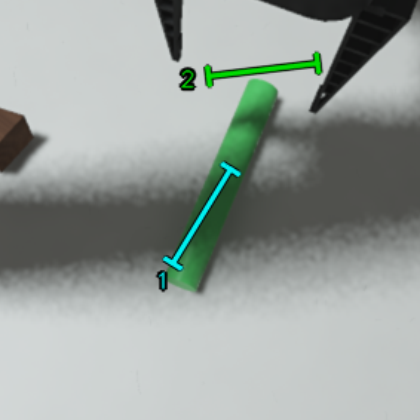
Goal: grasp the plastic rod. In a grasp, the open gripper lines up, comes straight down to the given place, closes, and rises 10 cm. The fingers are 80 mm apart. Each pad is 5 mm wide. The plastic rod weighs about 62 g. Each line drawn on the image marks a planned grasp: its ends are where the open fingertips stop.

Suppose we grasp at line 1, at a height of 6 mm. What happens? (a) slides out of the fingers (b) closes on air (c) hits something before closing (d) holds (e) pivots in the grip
c
